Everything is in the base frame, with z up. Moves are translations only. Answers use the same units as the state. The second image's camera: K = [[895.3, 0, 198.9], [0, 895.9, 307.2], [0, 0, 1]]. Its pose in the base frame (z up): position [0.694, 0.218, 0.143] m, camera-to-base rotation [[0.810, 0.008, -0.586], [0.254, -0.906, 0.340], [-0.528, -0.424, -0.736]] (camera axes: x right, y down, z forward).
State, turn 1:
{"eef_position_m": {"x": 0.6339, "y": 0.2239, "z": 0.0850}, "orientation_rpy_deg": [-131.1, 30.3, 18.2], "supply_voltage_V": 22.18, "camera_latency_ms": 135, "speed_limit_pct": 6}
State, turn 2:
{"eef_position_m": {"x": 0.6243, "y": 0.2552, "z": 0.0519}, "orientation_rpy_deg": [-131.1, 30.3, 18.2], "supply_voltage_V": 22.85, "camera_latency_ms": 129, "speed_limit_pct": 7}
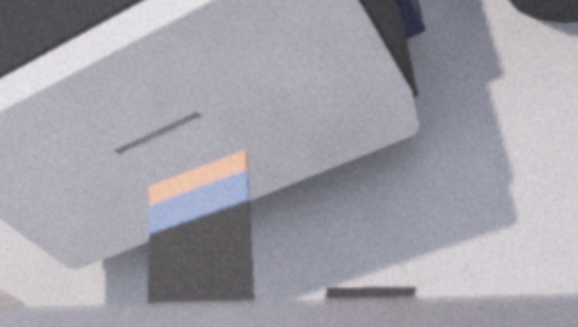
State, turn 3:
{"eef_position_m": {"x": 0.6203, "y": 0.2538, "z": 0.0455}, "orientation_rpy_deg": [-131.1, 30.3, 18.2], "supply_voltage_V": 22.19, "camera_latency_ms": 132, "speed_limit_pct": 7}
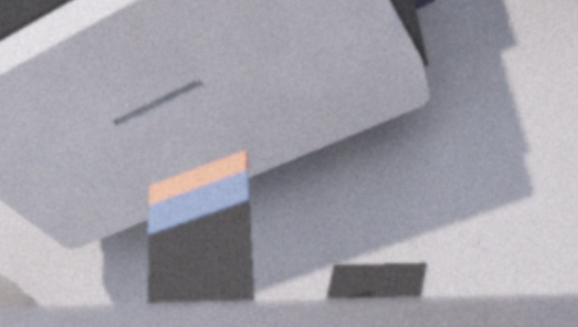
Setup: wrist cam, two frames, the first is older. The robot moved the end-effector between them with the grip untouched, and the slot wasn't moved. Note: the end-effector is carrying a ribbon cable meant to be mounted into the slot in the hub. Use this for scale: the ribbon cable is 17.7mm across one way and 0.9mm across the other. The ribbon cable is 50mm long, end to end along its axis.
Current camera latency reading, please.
132 ms
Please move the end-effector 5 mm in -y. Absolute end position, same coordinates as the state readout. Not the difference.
{"x": 0.6203, "y": 0.2488, "z": 0.0455}
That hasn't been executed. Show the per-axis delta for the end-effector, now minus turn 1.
{"x": -0.0136, "y": 0.0299, "z": -0.0395}
